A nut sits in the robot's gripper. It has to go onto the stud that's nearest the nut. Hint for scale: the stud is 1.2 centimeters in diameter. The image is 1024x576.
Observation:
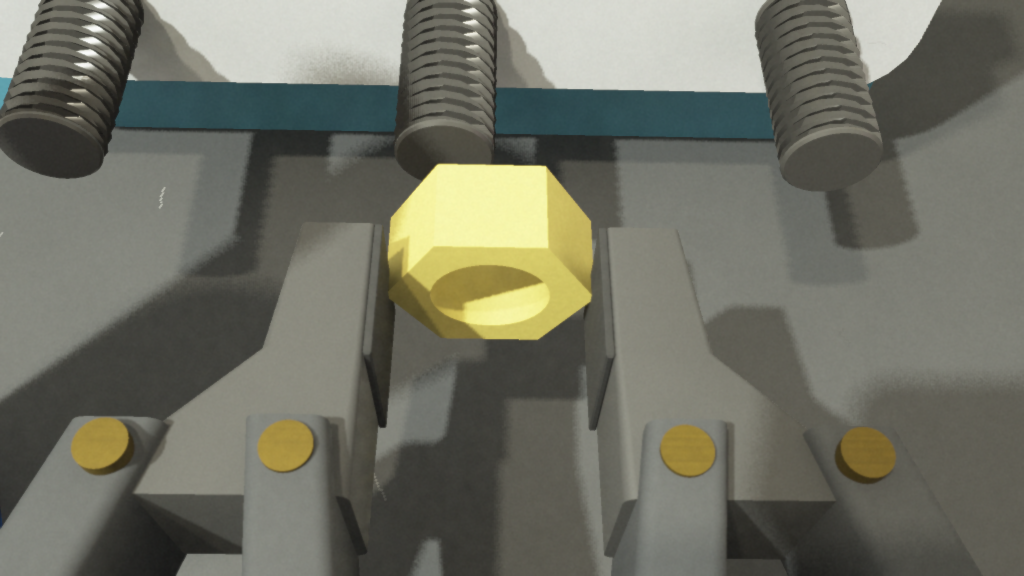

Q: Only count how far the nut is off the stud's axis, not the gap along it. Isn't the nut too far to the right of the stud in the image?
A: Yes
